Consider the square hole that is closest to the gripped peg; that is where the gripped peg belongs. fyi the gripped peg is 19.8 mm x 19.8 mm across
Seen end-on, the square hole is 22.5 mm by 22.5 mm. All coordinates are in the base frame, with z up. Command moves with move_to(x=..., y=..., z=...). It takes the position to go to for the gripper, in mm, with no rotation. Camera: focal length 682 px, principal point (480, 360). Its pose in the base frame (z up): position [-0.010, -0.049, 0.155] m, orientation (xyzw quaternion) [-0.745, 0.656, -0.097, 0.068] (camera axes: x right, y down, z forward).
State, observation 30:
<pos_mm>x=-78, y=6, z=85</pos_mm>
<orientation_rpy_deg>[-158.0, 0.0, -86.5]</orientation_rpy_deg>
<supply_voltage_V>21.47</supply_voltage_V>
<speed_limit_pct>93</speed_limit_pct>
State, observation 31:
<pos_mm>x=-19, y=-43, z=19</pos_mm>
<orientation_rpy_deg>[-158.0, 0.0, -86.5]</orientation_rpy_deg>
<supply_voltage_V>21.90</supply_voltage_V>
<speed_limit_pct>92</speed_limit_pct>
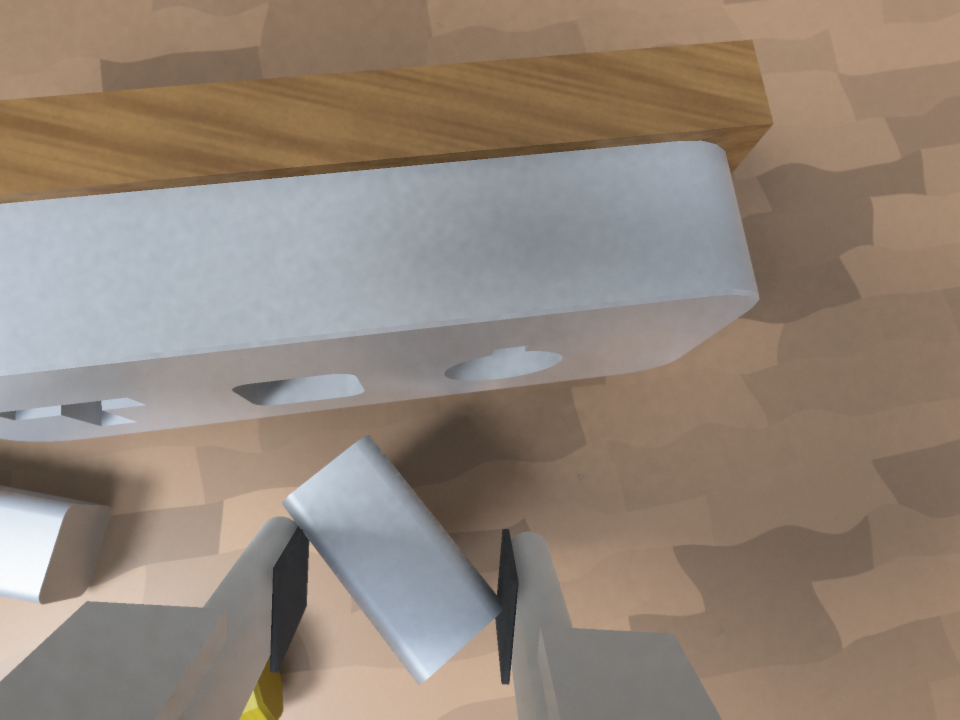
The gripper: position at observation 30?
x=-78, y=6, z=85
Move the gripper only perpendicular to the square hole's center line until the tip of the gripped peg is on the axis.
move_to(x=-20, y=-39, z=22)
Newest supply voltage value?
21.90 V
